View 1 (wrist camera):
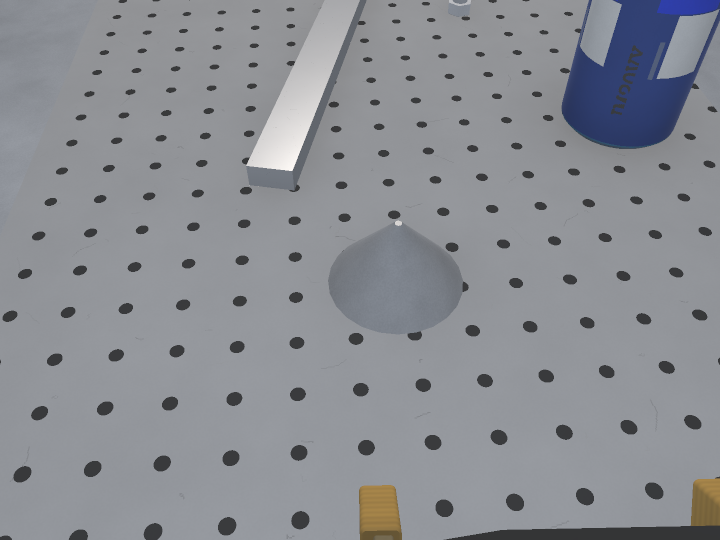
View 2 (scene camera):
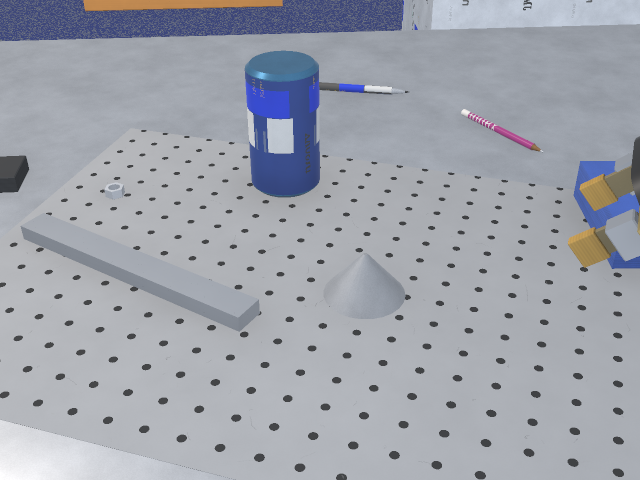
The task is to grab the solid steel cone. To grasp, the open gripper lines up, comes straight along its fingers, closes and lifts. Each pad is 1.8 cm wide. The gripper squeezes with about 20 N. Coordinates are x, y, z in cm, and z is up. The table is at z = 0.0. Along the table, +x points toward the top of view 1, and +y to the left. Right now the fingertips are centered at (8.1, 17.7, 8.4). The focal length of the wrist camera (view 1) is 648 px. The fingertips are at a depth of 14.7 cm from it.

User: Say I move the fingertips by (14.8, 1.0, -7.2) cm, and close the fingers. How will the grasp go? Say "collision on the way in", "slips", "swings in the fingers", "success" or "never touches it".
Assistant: collision on the way in
